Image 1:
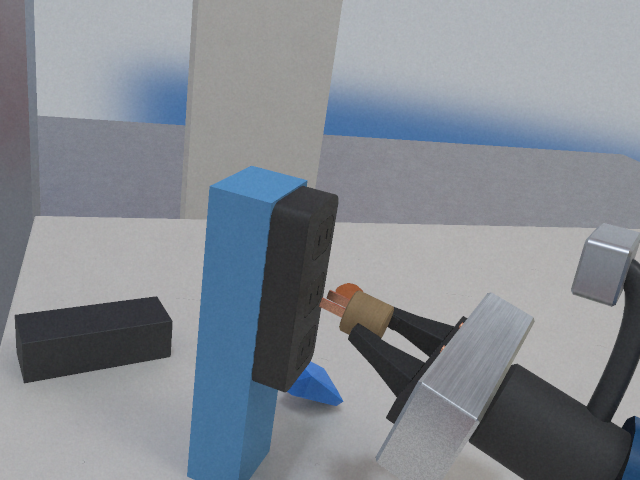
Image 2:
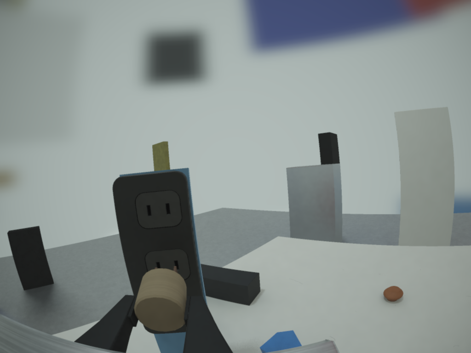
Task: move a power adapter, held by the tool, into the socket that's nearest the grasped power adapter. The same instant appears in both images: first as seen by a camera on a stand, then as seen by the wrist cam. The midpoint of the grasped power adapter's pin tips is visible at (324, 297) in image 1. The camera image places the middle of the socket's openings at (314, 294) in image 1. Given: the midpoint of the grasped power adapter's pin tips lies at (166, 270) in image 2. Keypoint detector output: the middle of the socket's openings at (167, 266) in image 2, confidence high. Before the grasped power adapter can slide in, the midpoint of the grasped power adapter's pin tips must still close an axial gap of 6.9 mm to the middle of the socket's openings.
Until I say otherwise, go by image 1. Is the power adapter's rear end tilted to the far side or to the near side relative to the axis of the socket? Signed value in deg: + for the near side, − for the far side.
-3
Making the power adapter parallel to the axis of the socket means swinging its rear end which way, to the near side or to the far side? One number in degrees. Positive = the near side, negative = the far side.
3
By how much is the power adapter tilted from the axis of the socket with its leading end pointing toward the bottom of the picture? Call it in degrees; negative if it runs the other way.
-8
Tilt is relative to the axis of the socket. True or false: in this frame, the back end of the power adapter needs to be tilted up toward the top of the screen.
True
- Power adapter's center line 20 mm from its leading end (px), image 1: (352, 311)
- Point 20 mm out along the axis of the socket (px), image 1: (343, 303)
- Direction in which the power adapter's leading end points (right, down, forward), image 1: [-0.88, -0.41, 0.24]
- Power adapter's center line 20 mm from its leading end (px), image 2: (163, 289)
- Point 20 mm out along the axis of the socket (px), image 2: (164, 279)
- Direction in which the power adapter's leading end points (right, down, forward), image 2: [-0.18, -0.18, 0.97]
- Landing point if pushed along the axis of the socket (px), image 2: (167, 266)
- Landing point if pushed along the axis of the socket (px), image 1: (314, 294)
